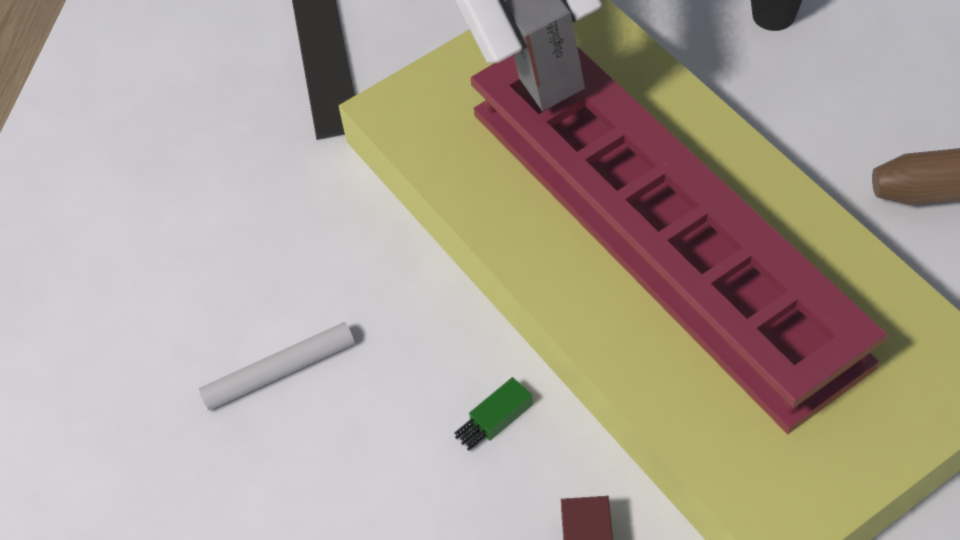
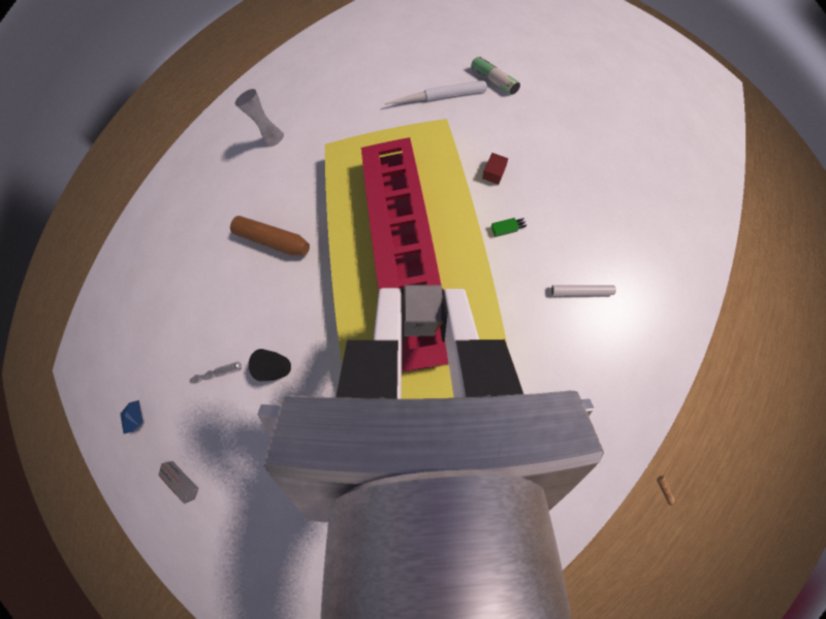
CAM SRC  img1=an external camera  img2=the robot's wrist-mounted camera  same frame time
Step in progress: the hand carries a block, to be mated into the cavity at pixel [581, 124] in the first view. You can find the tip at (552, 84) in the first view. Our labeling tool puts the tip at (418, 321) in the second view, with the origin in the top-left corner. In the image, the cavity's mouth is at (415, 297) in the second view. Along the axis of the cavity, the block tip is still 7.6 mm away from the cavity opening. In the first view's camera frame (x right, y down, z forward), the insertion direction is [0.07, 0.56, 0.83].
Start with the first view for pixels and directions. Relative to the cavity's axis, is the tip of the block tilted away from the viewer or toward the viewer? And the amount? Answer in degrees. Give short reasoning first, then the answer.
Tip at (552, 84)
30 mm back along its center line: (542, 38)
If it were straight, that would be at (550, 33)
The difference has a component of 4.7 px toward the viewer
At about 1.91 px/mm, that's 4.7 / 1.91 = 2.5 mm
Its top leans asin(2.5 / 30) = 5° that way, so its tip points away from the viewer
Answer: 5° away

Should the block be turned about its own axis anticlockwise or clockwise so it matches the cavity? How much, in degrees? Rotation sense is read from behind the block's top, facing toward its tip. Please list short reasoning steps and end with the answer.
Across its tip, its midline runs from (532, 94) to (571, 73)
Matched to the cavity, that would run from (534, 97) to (569, 71)
So it's rolled about 9° clockwise
Answer: 9° anticlockwise

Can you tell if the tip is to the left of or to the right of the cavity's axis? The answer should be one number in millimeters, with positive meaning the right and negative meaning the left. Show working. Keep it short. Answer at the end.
Tip at (552, 84), cavity at (581, 124)
Gap along the axis ≈ 7.6 mm
Pushed straight in, it lands at (552, 96)
Its miss has a component of 27.8 px to the left
Scale that way ≈ 2.47 px/mm
Offset = 27.8 / 2.47 = 11.3 mm
Answer: -11.3

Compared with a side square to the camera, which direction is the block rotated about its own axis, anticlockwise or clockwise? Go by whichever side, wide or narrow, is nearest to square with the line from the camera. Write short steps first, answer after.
Across its tip, its midline runs from (532, 94) to (571, 73)
Square to the camera, that would run from (530, 89) to (574, 79)
So it's rolled about 19° anticlockwise
Answer: anticlockwise

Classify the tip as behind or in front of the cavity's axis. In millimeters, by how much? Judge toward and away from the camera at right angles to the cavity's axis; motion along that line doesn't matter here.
15.1 mm behind

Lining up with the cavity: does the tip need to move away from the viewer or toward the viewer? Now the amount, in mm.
15.1 mm toward

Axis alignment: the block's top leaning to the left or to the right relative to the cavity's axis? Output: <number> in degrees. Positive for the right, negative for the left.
-6
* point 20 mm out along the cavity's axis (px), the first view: (580, 91)
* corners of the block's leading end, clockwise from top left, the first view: (522, 79), (560, 59), (582, 88), (543, 110)
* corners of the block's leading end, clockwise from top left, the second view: (405, 308), (432, 308), (432, 335), (405, 335)
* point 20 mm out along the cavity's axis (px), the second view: (412, 289)
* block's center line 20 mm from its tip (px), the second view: (420, 315)
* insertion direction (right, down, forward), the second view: [0.09, 0.19, 0.98]
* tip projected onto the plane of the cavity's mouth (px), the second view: (419, 323)

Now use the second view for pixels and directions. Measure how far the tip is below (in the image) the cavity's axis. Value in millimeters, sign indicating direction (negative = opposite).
18.6

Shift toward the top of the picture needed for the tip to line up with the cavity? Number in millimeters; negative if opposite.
18.6
